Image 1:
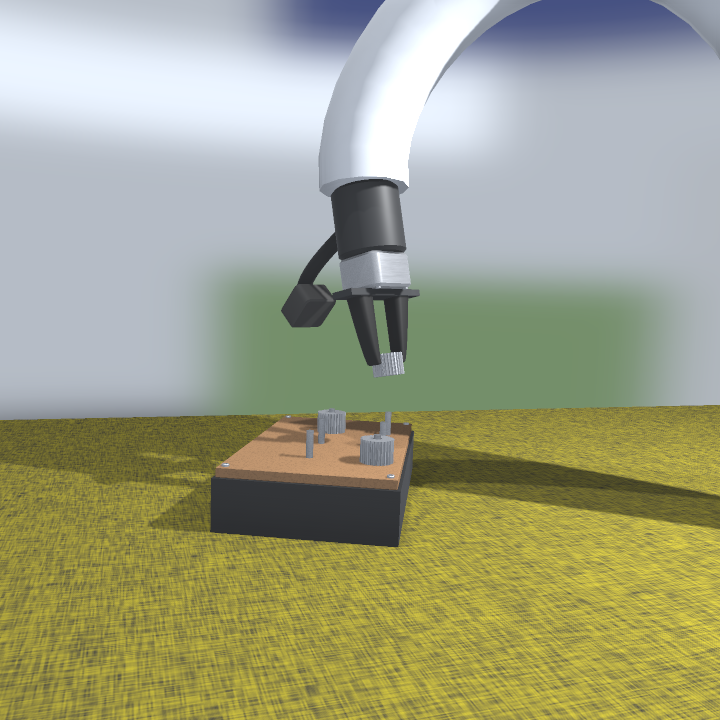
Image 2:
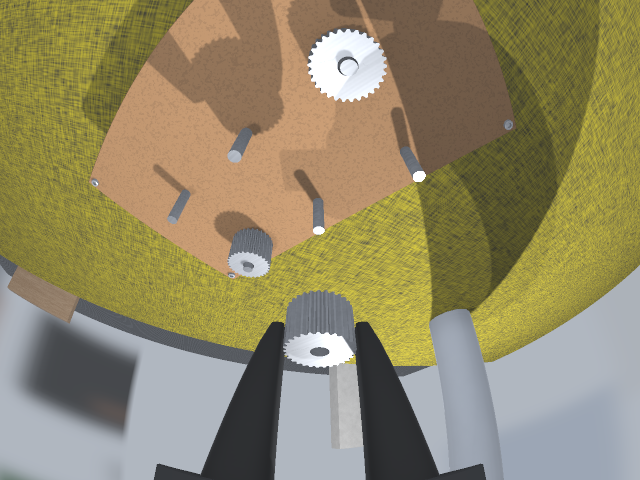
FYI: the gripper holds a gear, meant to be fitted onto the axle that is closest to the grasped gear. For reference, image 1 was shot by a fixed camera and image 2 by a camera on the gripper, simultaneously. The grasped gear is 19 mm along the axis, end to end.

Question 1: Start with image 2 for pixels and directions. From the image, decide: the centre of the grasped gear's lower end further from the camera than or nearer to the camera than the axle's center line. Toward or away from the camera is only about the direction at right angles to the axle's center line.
further

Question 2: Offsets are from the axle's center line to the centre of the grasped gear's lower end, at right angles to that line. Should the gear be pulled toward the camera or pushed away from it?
pulled

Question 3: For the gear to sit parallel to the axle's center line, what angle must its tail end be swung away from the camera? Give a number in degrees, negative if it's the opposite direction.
12

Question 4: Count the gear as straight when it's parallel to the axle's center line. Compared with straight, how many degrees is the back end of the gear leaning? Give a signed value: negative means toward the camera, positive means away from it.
-12°
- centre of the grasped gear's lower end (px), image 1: [389, 375]
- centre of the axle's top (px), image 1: [383, 422]
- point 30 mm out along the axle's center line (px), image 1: [384, 387]
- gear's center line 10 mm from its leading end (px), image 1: [387, 363]
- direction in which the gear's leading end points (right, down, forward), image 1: [0.13, 0.99, -0.05]
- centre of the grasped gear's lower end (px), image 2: [319, 311]
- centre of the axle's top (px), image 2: [318, 230]
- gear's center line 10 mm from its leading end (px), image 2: [319, 332]
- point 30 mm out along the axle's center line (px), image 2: [319, 283]
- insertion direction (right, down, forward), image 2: [-0.02, -0.75, 0.67]
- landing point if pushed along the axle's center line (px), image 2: [318, 236]
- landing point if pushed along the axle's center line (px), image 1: [387, 423]
